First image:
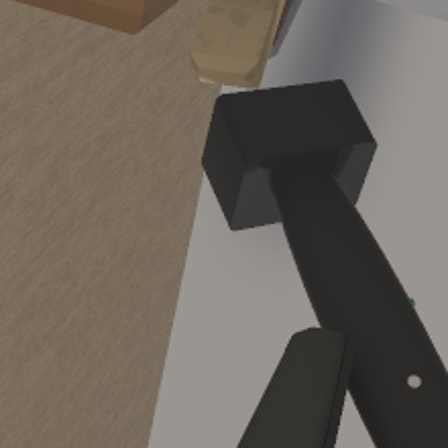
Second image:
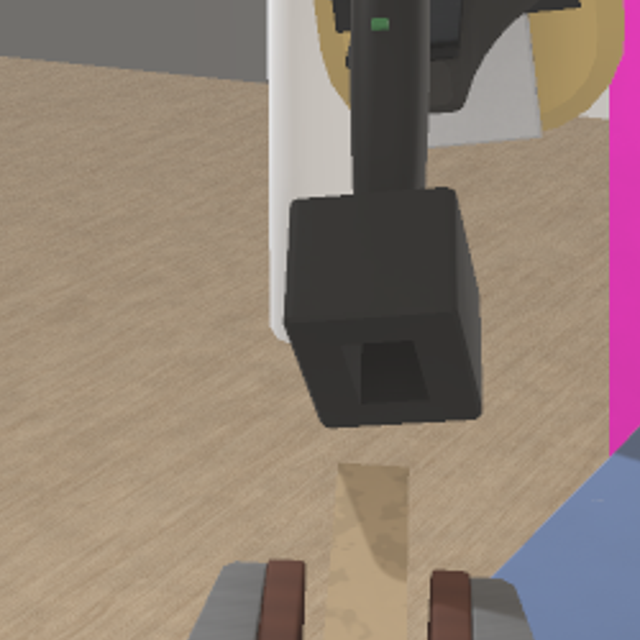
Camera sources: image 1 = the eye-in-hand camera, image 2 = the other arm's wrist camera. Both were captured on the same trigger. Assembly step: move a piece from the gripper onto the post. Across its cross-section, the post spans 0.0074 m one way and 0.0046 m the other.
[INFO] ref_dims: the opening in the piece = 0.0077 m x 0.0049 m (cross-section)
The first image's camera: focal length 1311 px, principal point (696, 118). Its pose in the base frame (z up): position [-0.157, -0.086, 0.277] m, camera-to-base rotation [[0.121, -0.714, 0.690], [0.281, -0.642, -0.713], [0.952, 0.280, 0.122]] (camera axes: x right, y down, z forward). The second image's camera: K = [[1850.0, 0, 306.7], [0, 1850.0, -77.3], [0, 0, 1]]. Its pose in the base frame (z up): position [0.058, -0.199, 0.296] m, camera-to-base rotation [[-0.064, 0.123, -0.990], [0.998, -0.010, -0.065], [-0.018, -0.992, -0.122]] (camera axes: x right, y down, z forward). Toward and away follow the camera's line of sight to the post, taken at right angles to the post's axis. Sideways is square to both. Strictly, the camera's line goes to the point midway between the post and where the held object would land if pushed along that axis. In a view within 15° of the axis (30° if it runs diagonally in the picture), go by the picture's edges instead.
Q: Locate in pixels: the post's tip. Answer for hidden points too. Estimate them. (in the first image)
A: (222, 78)
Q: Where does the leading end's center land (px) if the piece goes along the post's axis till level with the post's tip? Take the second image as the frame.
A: (384, 415)
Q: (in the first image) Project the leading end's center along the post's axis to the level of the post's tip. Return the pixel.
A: (283, 83)
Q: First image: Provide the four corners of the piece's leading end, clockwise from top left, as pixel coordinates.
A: (215, 92), (345, 76), (323, 145), (198, 164)
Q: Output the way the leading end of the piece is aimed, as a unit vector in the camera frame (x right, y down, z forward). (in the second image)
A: [-0.04, 0.72, -0.70]
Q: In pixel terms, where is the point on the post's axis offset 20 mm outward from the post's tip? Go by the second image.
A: (378, 360)
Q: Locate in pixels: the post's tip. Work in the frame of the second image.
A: (371, 506)
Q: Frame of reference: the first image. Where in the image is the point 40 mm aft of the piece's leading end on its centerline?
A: (418, 422)
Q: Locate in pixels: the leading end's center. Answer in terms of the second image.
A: (385, 373)
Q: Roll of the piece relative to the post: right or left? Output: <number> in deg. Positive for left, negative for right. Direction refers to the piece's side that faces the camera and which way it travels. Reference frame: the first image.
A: -11
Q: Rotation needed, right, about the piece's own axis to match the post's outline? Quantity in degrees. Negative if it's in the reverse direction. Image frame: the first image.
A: -11
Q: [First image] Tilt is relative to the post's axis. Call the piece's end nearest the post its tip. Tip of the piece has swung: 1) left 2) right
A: 1
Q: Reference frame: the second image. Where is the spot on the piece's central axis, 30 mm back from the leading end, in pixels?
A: (390, 35)
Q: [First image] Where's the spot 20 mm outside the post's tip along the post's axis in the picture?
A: (176, 218)
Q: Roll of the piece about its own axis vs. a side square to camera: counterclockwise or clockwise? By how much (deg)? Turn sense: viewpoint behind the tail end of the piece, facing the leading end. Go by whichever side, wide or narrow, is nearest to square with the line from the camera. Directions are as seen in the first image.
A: Clockwise, 26 deg
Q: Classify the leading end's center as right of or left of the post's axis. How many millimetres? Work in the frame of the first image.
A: Right, 6.4 mm
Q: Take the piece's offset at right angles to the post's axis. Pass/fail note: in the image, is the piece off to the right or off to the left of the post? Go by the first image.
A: Off to the right
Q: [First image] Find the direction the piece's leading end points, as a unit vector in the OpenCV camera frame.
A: [-0.50, -0.73, 0.46]
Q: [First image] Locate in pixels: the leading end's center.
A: (272, 120)
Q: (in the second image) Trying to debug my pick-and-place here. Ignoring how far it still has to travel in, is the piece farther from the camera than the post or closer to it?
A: Closer
